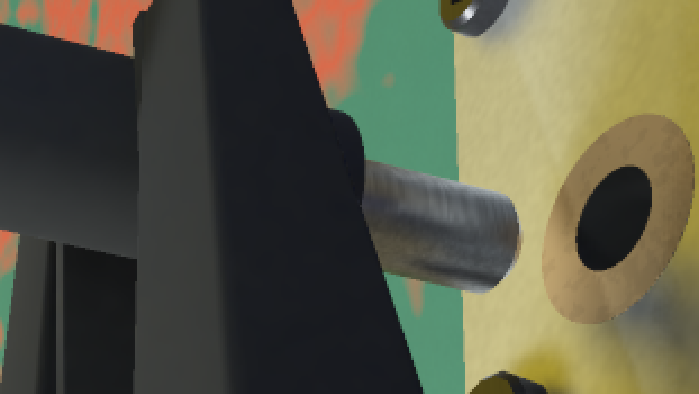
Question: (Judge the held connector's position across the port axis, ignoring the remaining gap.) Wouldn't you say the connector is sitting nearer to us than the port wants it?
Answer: No
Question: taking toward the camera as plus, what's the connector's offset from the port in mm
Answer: -3.4 mm
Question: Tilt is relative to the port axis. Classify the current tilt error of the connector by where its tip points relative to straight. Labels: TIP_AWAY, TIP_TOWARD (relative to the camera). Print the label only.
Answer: TIP_AWAY
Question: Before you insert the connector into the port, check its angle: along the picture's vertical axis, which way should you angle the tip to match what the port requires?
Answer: Down
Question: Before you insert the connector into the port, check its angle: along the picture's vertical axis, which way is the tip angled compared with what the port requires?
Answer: Up
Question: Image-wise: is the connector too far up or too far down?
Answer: Too far down
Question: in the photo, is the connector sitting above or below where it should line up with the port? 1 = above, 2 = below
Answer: 2
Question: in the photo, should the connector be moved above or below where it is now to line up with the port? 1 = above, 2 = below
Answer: 1
